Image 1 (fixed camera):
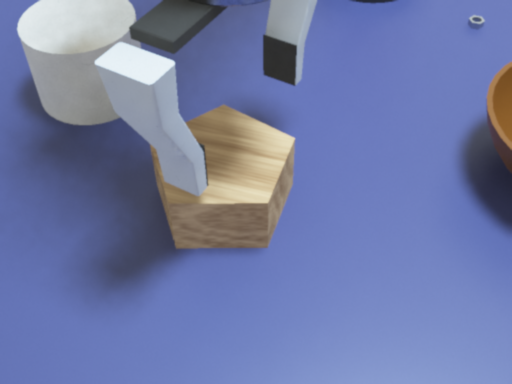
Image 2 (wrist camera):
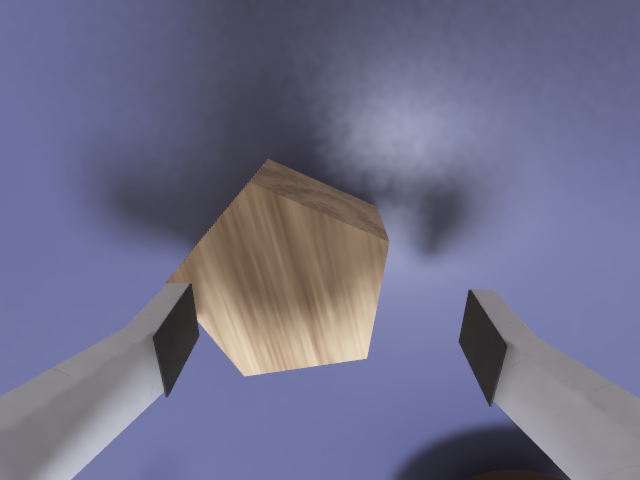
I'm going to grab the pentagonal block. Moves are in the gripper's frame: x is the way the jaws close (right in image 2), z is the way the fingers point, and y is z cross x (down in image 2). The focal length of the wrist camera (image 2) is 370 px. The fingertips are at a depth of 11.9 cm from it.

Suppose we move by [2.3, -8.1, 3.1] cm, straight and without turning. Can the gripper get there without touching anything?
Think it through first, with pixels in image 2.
Path of the gripper's tip: [328, 313] to [407, 36]
Height above the table: 4.4 cm to 1.2 cm
After 2.5 cm, a finger hits the pentagonal block at [214, 224].
Answer: No.

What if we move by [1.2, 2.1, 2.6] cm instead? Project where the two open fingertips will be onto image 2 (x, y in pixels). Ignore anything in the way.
[252, 317] and [463, 322]

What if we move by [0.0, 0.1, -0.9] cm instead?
[186, 329] and [472, 335]

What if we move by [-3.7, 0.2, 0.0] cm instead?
[86, 313] and [347, 319]

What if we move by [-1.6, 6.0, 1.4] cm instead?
[187, 407] and [390, 413]

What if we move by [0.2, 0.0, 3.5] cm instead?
[229, 261] and [440, 265]

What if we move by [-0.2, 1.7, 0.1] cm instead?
[196, 349] and [447, 355]

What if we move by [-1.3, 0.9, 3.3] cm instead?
[195, 283] and [402, 287]
